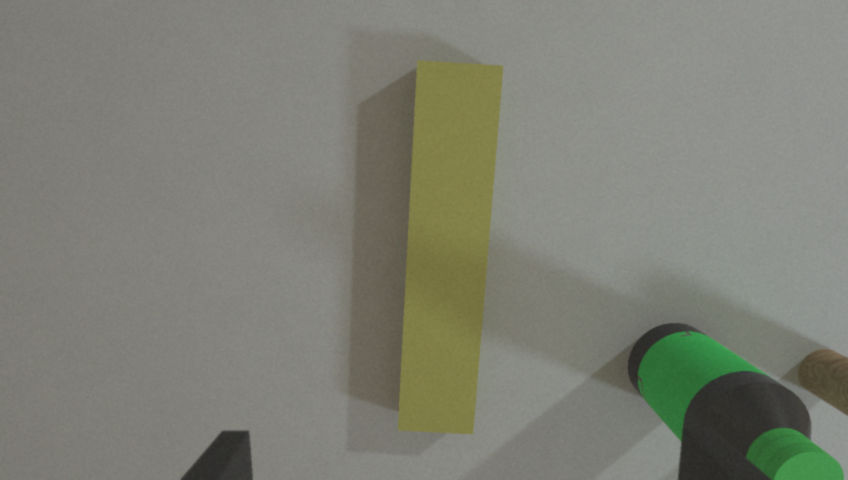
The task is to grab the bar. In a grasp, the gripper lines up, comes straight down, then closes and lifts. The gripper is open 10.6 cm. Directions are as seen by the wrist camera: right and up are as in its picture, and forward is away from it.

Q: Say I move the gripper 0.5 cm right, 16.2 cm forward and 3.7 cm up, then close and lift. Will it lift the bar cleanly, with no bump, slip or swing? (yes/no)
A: yes

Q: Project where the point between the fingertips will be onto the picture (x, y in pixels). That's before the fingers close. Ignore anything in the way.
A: (451, 271)

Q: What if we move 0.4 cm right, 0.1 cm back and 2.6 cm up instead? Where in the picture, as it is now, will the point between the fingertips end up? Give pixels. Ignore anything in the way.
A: (481, 359)

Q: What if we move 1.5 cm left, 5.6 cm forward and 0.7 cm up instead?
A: (409, 373)
